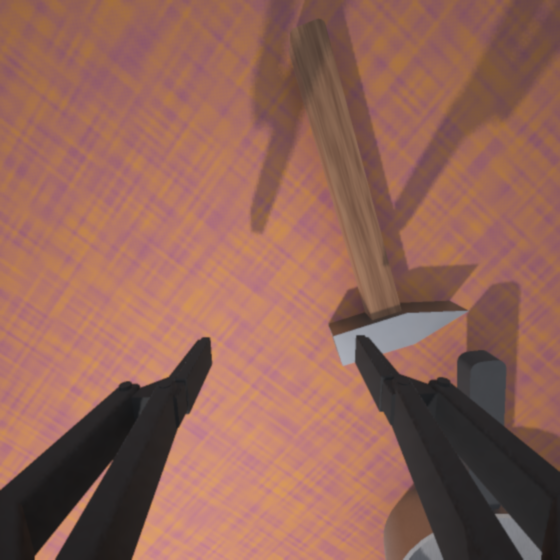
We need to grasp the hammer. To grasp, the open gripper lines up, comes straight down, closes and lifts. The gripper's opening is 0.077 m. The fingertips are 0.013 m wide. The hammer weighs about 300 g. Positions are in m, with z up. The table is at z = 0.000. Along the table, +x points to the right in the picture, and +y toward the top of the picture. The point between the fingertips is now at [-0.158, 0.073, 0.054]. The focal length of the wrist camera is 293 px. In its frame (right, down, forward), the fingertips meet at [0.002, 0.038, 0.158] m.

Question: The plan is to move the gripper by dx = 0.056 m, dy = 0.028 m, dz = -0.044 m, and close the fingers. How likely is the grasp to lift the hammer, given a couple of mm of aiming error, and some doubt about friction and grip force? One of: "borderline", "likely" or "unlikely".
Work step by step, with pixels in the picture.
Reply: Open fingertips: [309, 281] and [426, 279]
Their height above the table: 0.010 m
Way in: clear.
The fingers overlap it by 0.007 m from their tips.
Width at the pads: 0.025 m
Once gripped, the pads press on it head-on.
Weight: about 300 g
Center of mass: [379, 313], 0.023 m horizontally from the middle of where it's gripped
The pads can hold that.
Answer: likely

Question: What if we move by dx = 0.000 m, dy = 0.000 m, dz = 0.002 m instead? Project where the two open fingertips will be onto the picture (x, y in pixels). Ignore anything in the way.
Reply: [211, 352] and [355, 350]

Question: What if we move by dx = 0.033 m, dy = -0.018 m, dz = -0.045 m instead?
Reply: [275, 345] and [385, 343]

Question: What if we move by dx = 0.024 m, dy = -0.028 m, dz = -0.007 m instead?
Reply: [258, 389] and [391, 387]

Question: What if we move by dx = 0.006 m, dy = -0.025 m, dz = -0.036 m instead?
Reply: [234, 360] and [348, 359]

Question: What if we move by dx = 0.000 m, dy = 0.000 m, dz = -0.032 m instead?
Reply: [223, 328] and [342, 326]

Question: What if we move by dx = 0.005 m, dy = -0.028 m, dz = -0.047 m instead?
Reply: [235, 357] and [343, 355]
